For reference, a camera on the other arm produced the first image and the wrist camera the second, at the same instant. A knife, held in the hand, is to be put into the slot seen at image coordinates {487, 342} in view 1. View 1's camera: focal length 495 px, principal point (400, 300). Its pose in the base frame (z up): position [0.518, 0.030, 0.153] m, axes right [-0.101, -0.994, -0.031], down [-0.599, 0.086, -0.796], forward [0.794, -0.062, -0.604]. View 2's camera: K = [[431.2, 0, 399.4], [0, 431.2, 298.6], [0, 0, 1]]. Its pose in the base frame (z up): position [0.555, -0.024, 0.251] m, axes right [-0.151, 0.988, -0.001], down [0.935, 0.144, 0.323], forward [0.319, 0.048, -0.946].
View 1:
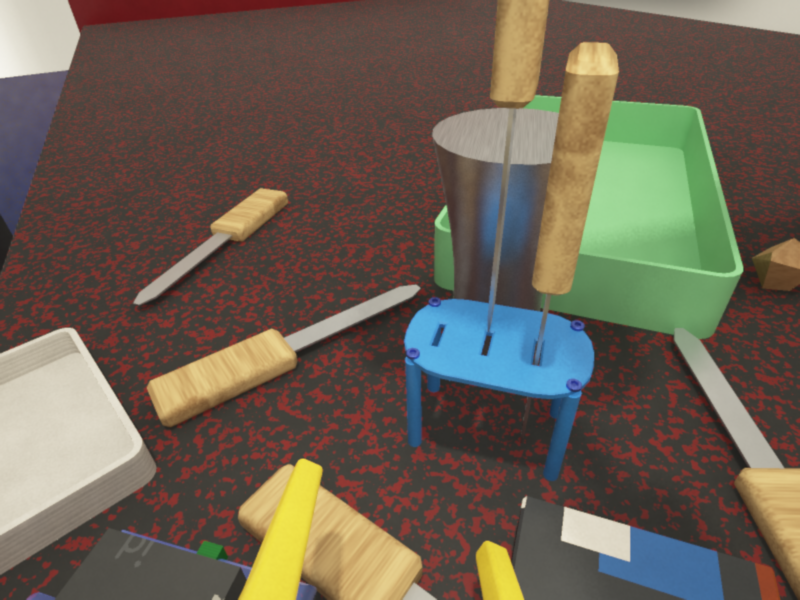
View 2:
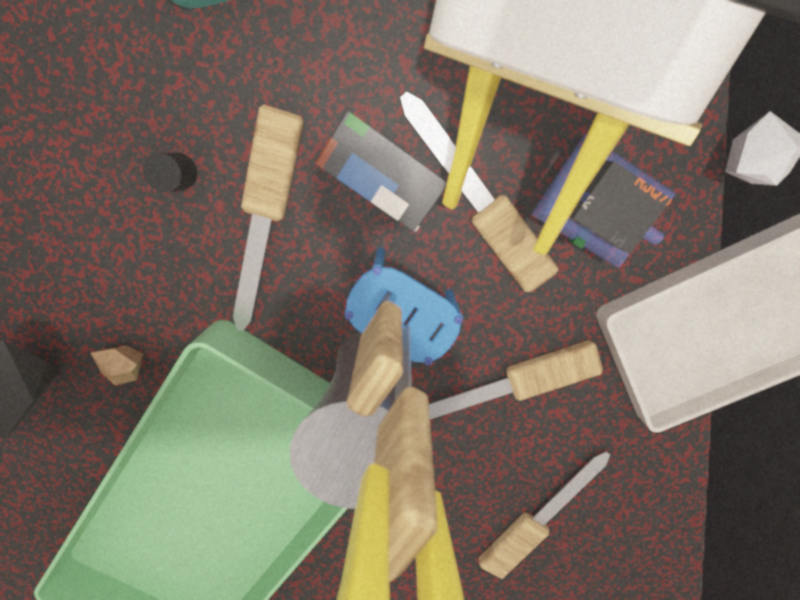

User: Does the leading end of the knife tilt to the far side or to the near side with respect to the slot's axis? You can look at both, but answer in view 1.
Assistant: near side
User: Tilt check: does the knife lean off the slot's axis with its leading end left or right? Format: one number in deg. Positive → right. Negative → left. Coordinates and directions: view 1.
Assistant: 0
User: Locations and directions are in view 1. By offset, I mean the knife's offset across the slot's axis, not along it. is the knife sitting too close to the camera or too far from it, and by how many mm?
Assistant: too far from the camera, 6.5 mm
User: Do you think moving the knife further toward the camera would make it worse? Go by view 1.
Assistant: No
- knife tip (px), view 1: (489, 328)
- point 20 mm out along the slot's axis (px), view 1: (492, 292)
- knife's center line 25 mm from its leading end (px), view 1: (496, 264)
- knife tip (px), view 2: (404, 327)
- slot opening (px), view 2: (410, 317)
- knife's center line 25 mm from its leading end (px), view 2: (403, 350)
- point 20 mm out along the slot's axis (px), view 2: (411, 332)
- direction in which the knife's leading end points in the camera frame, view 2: [0.02, -0.35, 0.94]
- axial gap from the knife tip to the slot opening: 0.4 mm
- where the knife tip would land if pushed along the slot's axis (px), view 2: (404, 327)
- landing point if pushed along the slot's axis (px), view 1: (489, 329)
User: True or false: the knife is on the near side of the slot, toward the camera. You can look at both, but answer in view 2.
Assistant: False
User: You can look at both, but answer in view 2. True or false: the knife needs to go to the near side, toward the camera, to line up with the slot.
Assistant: True
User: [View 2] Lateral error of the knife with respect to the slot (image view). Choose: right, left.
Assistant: Left
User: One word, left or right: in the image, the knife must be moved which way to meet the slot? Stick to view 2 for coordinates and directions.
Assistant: right
